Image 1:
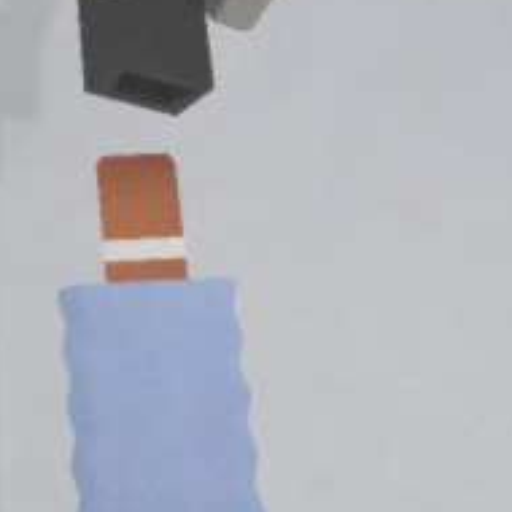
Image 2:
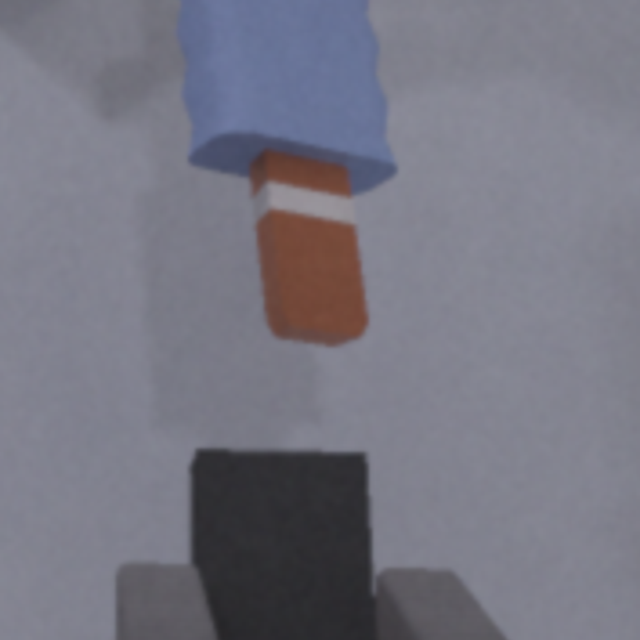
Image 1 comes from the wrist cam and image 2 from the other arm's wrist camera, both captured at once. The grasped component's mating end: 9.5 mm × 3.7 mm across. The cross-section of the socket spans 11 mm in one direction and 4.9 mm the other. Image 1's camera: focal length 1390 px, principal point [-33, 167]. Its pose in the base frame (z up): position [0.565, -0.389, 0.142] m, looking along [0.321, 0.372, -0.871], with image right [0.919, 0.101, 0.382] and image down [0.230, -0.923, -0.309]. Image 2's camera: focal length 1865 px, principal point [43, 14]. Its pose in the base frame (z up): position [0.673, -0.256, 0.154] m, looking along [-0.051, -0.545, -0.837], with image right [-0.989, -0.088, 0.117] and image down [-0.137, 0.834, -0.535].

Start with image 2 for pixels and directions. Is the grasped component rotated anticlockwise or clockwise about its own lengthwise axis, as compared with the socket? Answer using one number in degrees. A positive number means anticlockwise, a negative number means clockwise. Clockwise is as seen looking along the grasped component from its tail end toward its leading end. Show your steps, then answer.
Across its leading end, its midline runs from [279, 331] to [350, 342]
Matched to the socket, that would run from [271, 339] to [359, 335]
So it's rolled about 30° anticlockwise
Answer: 30
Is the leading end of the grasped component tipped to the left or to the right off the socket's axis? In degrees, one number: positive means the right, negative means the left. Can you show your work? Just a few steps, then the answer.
Leading end at [315, 337]
30 mm back along its center line: [278, 37]
If it were straight, that would be at [301, 27]
The difference has a component of 23.7 px to the left
At about 10.61 px/mm, that's 23.7 / 10.61 = 2.2 mm
Its tail end leans asin(2.2 / 30) = 4° that way, so its leading end points to the right
Answer: 4
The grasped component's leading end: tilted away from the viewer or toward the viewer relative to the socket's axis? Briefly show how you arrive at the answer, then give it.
Leading end at [315, 337]
30 mm back along its center line: [278, 37]
If it were straight, that would be at [301, 27]
The difference has a component of 8.1 px away from the viewer
At about 4.38 px/mm, that's 8.1 / 4.38 = 1.8 mm
Its tail end leans asin(1.8 / 30) = 3° that way, so its leading end points toward the viewer
Answer: Toward
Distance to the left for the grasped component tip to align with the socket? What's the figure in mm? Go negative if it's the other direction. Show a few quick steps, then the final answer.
Leading end at [315, 337], socket at [276, 460]
Gap along the axis ≈ 10.7 mm
Pushed straight in, it lands at [320, 460]
Its miss has a component of 44.9 px to the right
Scale that way ≈ 11.82 px/mm
Offset = 44.9 / 11.82 = 3.8 mm
Answer: 3.8
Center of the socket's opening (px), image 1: [149, 90]
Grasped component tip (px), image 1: [133, 159]
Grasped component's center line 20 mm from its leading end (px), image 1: [149, 319]
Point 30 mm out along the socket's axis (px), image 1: [171, 314]
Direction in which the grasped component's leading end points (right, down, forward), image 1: [-0.05, -0.93, 0.37]
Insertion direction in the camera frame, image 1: [-0.03, -0.89, 0.45]
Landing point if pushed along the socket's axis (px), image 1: [126, 82]
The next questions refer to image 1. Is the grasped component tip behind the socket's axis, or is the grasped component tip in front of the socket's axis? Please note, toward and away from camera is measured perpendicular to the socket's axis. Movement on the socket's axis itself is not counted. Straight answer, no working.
In front
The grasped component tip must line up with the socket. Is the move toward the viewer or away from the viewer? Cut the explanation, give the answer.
Away
